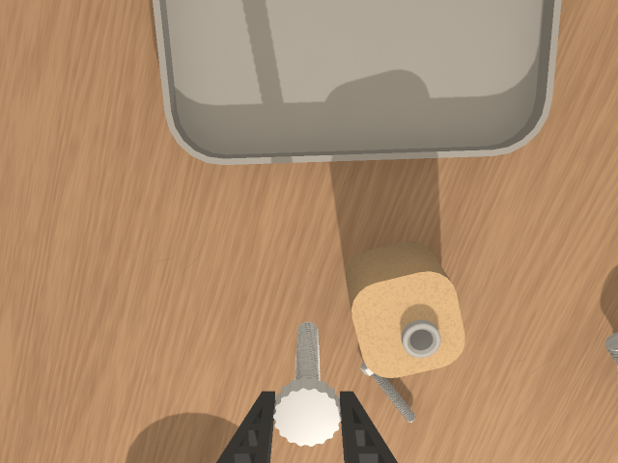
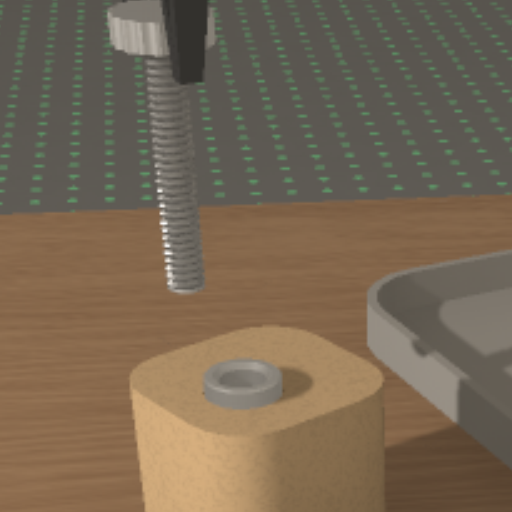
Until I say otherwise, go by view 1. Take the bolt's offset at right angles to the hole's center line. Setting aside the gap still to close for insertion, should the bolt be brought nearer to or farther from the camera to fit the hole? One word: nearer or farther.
farther
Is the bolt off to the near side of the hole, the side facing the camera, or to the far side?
near
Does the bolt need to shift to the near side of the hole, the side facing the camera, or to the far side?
far
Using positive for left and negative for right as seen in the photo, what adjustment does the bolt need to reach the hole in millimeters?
-41 mm
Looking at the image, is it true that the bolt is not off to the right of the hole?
Yes
